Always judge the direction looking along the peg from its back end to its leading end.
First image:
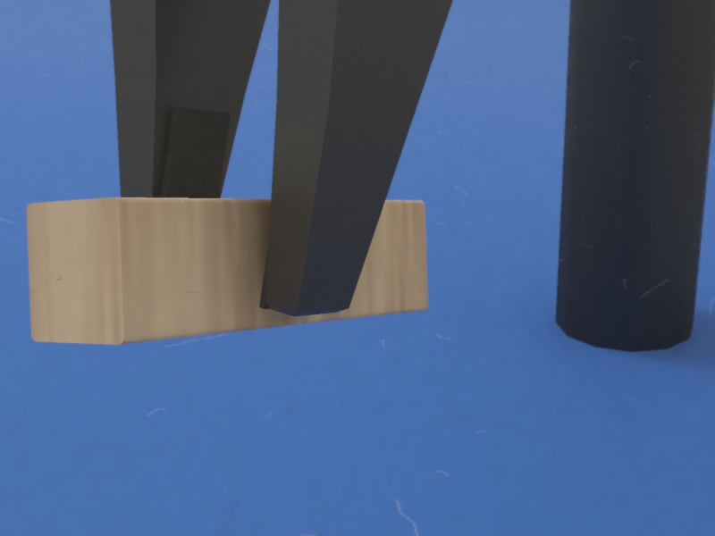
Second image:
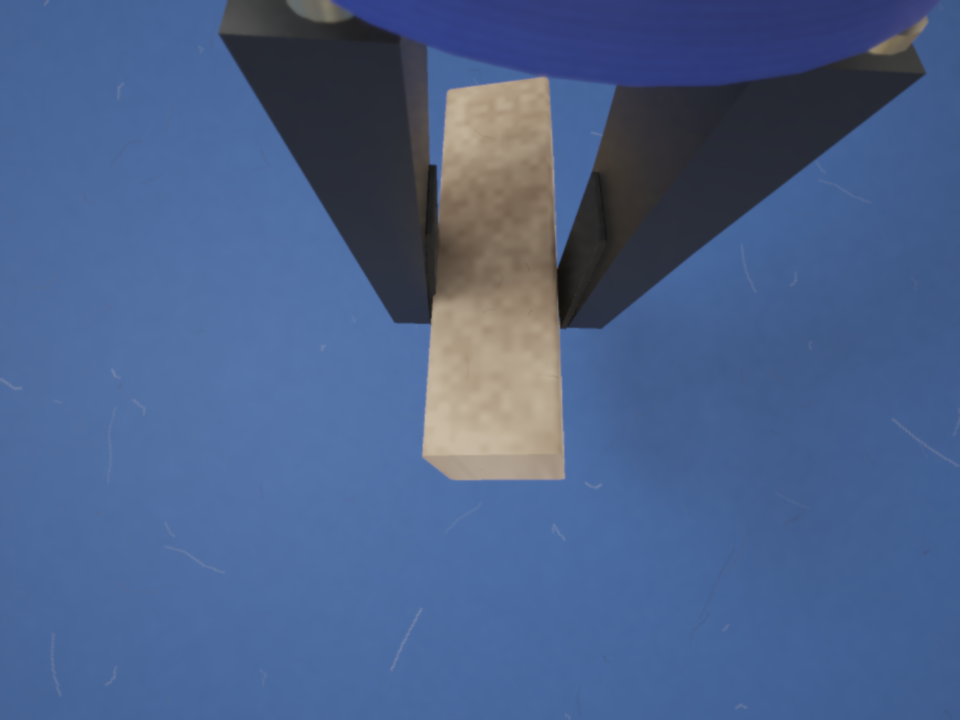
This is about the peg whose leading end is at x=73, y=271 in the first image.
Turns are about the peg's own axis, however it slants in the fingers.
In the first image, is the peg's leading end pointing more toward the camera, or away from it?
toward
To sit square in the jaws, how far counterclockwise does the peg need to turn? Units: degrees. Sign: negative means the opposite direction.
13
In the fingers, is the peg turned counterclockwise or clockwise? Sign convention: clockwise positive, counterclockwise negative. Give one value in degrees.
13
